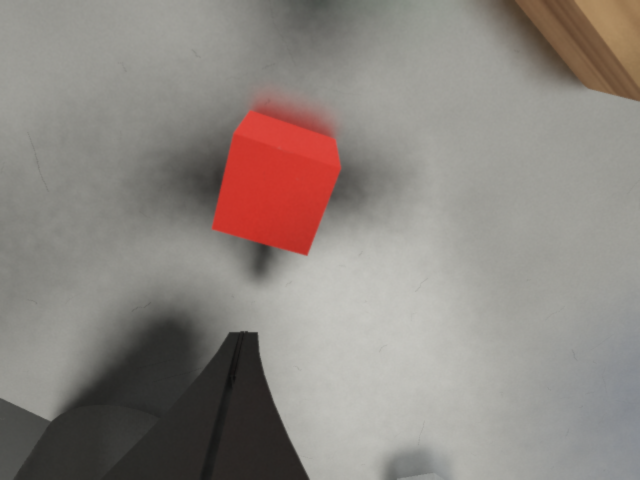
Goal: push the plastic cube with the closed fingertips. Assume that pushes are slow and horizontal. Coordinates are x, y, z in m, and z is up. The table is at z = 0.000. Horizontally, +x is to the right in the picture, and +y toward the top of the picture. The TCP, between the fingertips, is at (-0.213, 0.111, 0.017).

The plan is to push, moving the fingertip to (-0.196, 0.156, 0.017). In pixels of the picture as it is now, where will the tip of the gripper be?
(293, 211)

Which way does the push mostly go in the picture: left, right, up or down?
up

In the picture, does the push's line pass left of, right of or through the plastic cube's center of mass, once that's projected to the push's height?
Right of it

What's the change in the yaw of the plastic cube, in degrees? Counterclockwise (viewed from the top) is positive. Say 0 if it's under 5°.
23
